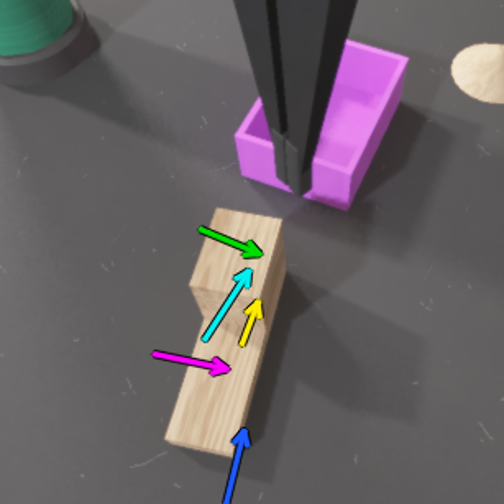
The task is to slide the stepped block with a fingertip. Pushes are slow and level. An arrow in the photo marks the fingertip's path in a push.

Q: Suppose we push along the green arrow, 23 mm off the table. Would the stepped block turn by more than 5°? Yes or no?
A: Yes
